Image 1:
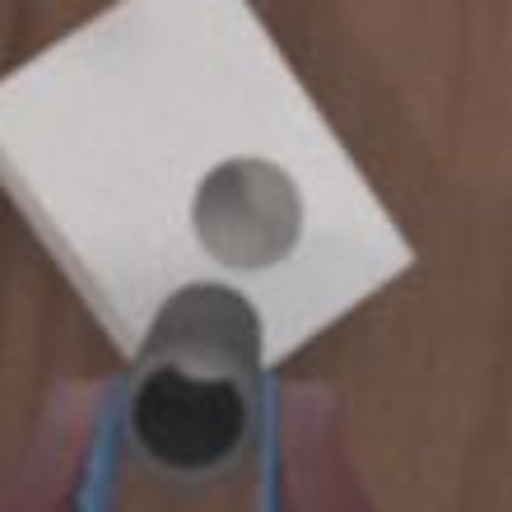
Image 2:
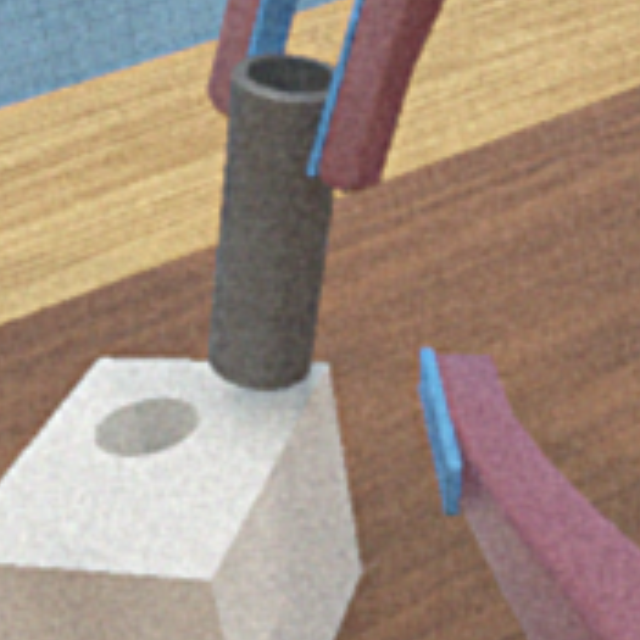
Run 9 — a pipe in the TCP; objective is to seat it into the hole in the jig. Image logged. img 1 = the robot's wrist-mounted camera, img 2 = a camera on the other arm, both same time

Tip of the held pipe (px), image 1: [207, 337]
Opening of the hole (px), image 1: [248, 213]
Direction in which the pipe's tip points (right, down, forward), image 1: [-0.01, -0.21, 0.98]
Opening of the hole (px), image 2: [146, 426]
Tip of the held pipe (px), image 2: [259, 360]
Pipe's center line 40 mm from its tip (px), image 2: [286, 119]
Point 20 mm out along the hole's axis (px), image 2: [119, 310]
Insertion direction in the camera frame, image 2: [0.15, 0.87, 0.47]
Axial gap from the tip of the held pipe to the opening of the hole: 6.0 mm
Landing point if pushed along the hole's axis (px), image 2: [265, 394]
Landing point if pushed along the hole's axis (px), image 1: [199, 335]
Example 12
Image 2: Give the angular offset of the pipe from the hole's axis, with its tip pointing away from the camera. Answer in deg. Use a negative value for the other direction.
+7
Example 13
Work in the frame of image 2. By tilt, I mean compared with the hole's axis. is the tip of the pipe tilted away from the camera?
yes
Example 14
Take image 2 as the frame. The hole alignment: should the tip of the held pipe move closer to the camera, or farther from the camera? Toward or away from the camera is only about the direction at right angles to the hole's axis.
Closer
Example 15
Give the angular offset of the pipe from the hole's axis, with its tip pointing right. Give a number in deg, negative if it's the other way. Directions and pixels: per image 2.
-14
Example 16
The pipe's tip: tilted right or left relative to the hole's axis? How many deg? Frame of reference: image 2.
Left, 14°
